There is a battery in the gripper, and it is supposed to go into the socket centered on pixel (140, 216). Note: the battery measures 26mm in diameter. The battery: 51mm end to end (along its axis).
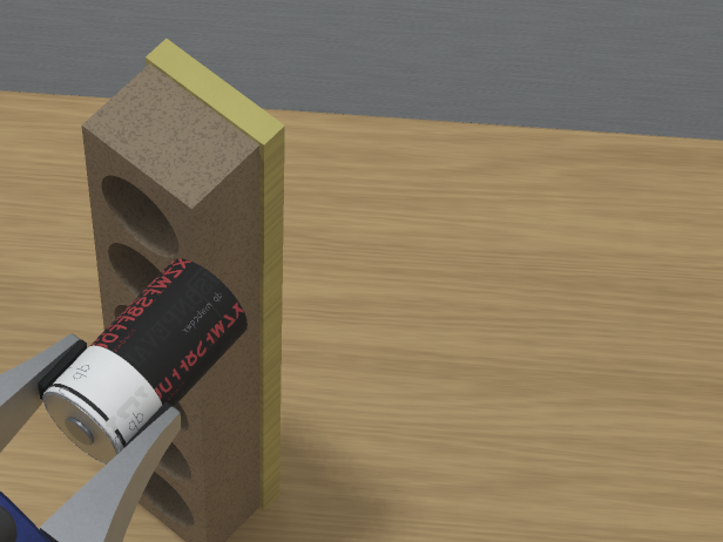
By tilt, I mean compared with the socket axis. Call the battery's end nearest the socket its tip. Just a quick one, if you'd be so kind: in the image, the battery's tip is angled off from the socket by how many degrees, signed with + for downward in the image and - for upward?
-2.2°
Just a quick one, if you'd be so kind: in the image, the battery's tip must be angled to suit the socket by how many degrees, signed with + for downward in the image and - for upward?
+2.2°
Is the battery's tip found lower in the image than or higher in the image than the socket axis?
lower
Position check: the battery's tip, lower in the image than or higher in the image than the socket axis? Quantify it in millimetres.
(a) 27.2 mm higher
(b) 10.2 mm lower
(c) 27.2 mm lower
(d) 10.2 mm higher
c
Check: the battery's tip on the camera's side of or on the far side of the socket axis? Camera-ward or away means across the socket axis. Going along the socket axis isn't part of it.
camera's side
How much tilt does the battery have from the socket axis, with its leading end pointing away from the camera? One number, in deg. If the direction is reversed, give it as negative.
1.0
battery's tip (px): (209, 295)
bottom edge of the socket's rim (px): (176, 255)
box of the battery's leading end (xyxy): [170, 257, 248, 332]
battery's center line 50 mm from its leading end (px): (81, 429)
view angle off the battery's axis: 67.6°
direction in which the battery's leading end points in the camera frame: [0.63, -0.69, 0.36]
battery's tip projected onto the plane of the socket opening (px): (233, 272)
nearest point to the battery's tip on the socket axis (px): (116, 239)
